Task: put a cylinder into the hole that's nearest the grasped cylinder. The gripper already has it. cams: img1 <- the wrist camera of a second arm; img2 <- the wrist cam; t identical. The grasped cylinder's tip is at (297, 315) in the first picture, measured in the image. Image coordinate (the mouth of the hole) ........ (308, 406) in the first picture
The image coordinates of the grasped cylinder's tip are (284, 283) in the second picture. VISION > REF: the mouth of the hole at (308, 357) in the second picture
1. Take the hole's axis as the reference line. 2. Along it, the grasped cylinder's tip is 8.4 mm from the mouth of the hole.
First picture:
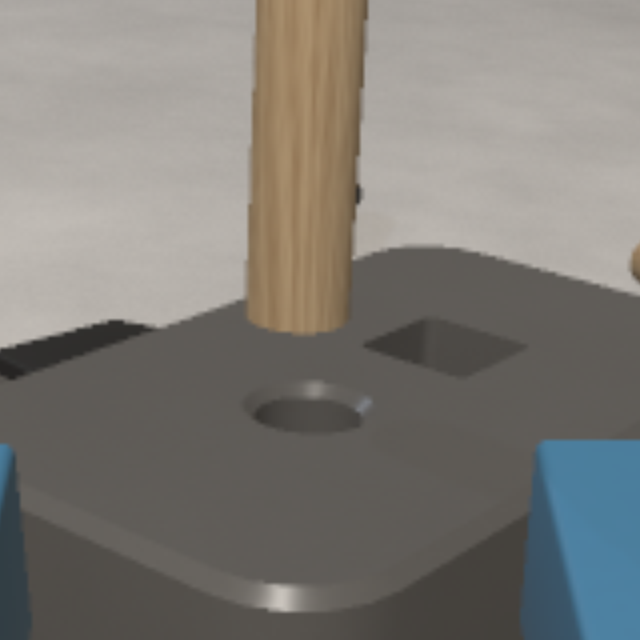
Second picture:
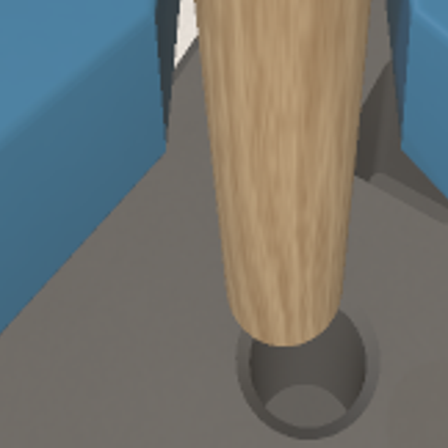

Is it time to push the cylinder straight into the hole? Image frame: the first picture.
No. Move the cylinder 1.7 mm right and 4.3 mm toward the camera. Then push it straight in.
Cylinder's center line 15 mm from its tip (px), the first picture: (303, 173)
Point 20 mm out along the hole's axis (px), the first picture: (318, 219)
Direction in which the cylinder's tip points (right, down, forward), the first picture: [-0.04, 0.93, 0.36]
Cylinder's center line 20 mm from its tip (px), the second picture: (284, 197)
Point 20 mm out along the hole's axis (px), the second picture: (311, 285)
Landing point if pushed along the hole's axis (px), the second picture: (284, 312)
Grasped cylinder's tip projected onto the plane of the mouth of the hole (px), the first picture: (293, 390)
